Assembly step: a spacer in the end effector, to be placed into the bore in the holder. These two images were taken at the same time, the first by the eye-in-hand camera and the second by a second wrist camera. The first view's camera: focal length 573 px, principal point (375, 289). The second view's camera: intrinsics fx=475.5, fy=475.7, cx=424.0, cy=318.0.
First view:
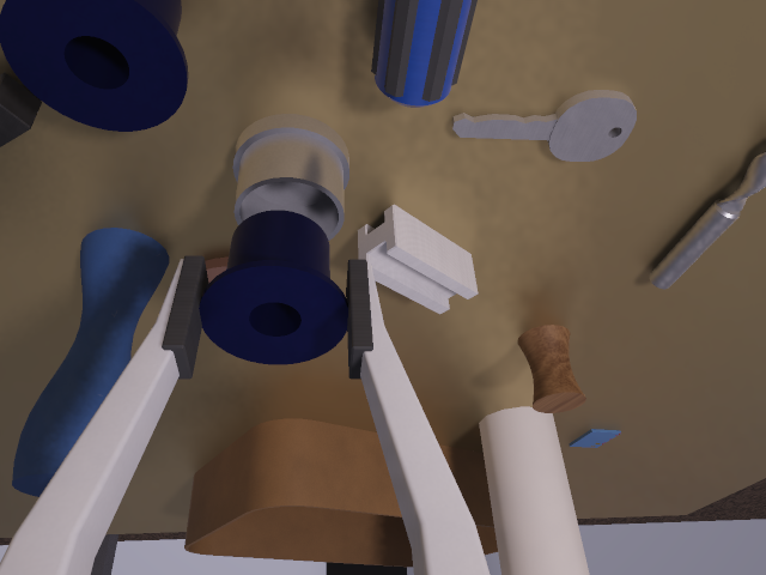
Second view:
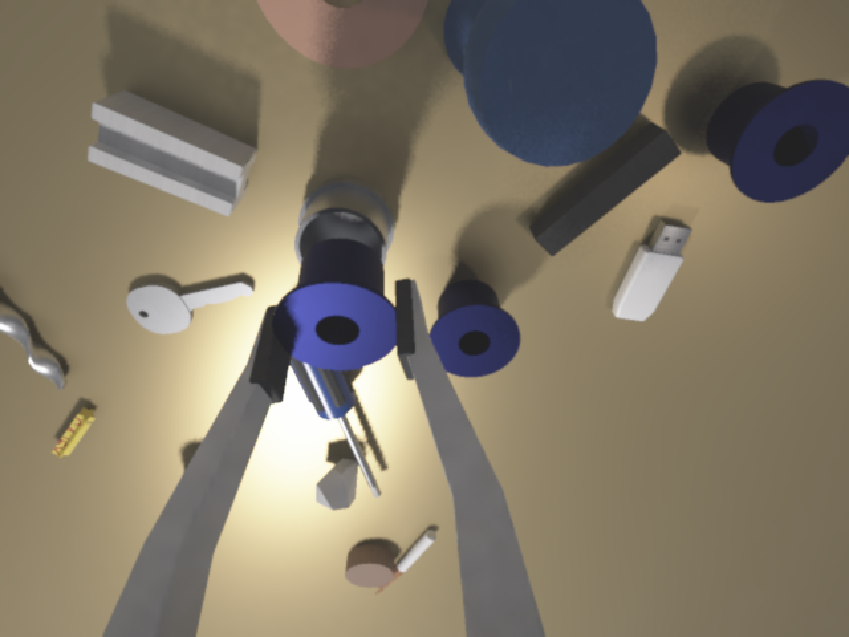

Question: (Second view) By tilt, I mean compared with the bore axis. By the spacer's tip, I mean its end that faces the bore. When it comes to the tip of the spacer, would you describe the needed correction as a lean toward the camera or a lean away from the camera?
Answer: Away
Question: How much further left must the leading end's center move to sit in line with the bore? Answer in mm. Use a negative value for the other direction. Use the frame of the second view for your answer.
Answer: 2
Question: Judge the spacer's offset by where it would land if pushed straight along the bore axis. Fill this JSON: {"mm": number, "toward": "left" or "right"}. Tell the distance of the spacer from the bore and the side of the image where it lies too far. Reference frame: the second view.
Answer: {"mm": 2, "toward": "right"}
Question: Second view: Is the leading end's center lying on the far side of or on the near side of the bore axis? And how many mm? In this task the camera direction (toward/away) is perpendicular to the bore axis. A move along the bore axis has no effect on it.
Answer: 0 mm
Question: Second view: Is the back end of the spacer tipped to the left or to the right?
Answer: right
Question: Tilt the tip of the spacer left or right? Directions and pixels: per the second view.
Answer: Right
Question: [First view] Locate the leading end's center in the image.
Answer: (281, 248)
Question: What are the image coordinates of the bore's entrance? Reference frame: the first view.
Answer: (289, 216)
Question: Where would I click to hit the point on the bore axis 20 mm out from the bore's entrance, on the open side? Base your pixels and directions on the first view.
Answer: (287, 270)
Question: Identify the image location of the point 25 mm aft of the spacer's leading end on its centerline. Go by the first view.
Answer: (275, 314)
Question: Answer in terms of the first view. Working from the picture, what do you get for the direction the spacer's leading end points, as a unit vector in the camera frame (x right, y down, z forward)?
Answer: [-0.06, -0.72, 0.70]
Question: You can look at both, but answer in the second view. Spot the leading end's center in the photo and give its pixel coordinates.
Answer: (342, 271)
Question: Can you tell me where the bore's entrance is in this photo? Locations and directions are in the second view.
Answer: (341, 250)
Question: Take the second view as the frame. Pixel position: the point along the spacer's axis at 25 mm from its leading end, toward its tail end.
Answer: (338, 325)
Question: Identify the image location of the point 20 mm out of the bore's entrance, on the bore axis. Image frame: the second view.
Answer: (333, 279)
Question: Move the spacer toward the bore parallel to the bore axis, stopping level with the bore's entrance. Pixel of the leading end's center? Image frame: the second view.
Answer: (347, 252)
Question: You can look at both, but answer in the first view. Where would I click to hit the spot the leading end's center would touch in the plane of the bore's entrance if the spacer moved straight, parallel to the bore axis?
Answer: (283, 213)
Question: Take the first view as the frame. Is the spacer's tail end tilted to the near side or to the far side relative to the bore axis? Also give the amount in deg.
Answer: Near side, 10°
